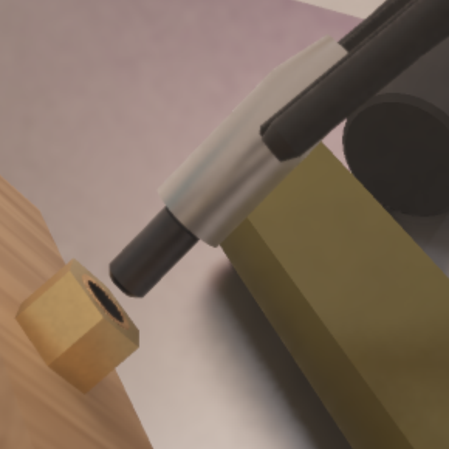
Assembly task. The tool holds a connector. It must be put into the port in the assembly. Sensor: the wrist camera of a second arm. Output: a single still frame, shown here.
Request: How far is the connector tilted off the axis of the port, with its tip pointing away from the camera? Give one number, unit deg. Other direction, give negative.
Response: 5.9
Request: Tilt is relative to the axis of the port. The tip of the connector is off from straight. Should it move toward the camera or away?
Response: toward
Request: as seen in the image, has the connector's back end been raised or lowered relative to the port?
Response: it's been raised.
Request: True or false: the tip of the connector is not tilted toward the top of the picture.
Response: True
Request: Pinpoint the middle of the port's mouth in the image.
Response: [105, 301]
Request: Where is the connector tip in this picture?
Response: [121, 285]
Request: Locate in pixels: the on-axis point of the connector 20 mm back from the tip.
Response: [242, 161]
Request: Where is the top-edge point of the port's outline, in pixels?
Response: [88, 280]
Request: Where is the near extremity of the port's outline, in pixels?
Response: [101, 305]
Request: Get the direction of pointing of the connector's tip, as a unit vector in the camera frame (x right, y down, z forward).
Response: [-0.69, 0.72, 0.11]
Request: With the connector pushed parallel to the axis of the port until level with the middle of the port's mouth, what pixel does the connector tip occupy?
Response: [106, 298]
